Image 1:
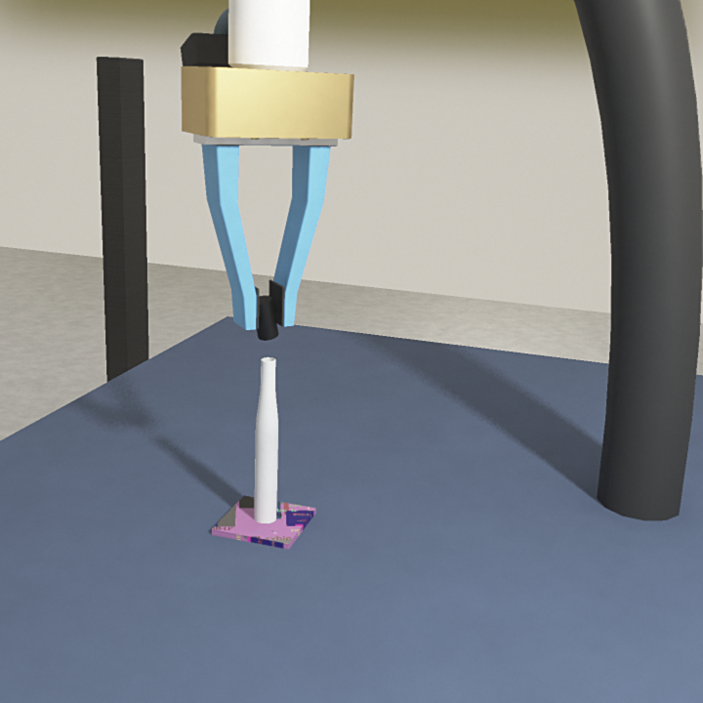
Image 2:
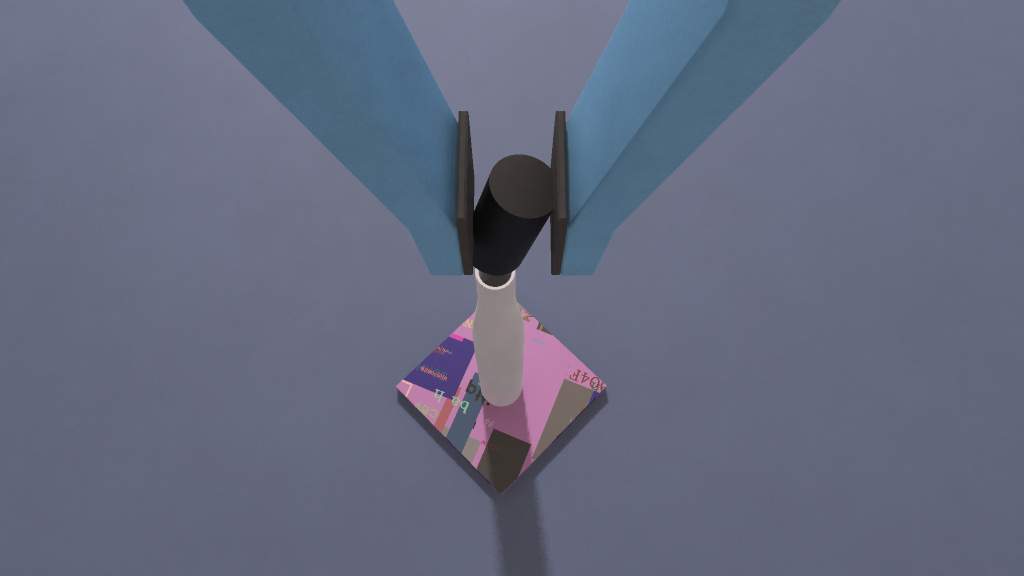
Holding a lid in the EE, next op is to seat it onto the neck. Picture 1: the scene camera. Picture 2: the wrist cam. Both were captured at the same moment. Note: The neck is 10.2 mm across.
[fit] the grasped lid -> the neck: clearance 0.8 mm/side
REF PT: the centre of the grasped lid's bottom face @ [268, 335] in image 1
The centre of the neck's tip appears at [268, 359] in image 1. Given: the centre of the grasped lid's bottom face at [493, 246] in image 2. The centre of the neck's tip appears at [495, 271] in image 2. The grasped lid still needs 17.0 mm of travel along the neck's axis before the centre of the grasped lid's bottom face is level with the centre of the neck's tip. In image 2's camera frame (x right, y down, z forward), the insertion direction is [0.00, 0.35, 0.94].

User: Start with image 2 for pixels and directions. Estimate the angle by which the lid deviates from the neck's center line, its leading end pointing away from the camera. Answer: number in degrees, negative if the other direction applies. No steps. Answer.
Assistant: -3
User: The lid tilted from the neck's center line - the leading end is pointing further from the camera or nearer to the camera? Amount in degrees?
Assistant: 3 deg nearer
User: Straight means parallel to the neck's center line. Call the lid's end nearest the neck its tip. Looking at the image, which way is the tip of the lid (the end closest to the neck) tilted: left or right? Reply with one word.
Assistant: left
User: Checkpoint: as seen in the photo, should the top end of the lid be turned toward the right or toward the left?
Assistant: left
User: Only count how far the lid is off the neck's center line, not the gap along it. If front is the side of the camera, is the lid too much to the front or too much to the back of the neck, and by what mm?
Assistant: Too much to the front, 0.7 mm.
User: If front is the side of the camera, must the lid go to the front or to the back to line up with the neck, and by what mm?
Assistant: To the back, 0.7 mm.
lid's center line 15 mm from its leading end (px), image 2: [509, 215]
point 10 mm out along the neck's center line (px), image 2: [494, 255]
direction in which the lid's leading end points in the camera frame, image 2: [-0.25, 0.40, 0.88]
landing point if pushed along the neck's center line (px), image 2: [495, 273]
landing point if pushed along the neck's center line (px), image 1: [268, 359]
